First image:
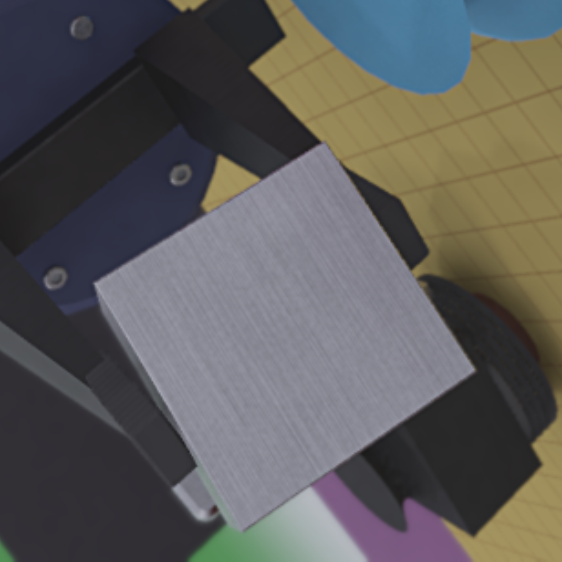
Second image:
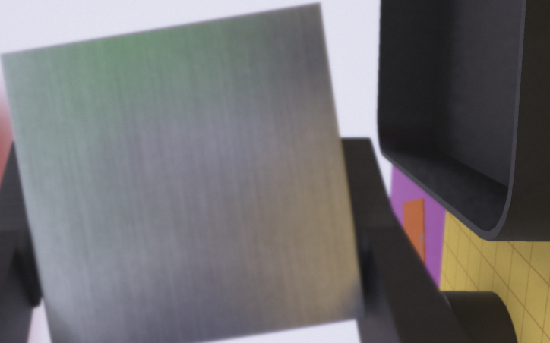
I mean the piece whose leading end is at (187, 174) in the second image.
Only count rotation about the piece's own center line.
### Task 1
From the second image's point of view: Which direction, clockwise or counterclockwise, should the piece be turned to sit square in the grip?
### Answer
Clockwise

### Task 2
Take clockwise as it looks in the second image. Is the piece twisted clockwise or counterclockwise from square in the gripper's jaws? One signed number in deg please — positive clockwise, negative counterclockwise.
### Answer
-9

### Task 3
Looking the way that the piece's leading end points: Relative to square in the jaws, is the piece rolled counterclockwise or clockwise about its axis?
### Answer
Counterclockwise

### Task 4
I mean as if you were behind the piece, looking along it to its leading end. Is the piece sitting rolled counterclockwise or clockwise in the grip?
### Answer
Counterclockwise
